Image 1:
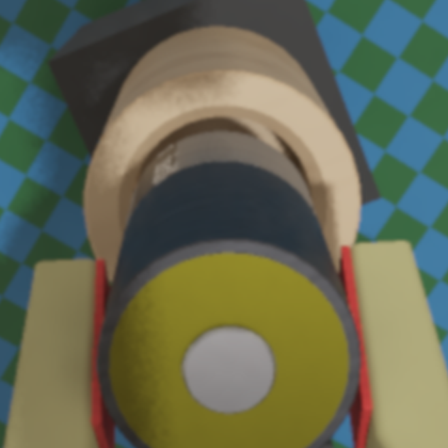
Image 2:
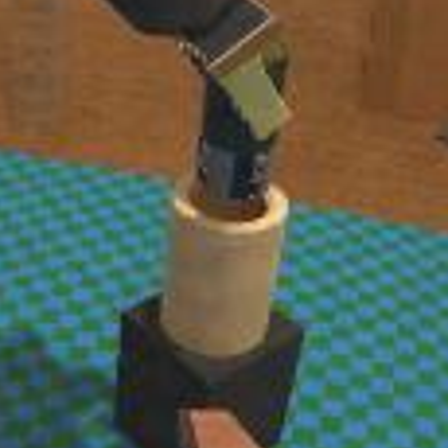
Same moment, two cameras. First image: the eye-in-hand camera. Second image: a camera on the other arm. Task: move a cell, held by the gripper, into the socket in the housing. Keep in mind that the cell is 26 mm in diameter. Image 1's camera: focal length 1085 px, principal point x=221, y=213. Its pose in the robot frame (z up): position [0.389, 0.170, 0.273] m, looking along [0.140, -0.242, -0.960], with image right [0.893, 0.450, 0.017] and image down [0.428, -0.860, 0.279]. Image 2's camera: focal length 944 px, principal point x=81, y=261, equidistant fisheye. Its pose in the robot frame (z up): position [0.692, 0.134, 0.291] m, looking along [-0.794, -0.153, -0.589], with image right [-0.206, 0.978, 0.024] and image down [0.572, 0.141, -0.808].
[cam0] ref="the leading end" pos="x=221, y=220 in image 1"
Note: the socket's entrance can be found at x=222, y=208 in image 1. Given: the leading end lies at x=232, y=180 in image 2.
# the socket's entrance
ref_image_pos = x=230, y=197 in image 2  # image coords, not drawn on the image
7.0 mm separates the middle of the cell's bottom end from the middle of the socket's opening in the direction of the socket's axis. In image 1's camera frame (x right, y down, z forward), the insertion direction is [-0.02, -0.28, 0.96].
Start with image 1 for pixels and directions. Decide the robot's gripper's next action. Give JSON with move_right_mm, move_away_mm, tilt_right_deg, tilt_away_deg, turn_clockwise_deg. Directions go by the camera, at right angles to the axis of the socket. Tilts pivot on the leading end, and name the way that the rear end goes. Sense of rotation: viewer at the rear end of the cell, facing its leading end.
{"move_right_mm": 0.3, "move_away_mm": 0.2, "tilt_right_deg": 0, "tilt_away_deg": 0, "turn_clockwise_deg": 0}
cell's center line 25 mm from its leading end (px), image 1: x=224, y=280
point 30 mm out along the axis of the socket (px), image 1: x=227, y=276
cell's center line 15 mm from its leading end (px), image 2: x=237, y=142
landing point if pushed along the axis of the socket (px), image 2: x=230, y=197
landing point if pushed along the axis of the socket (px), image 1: x=220, y=207
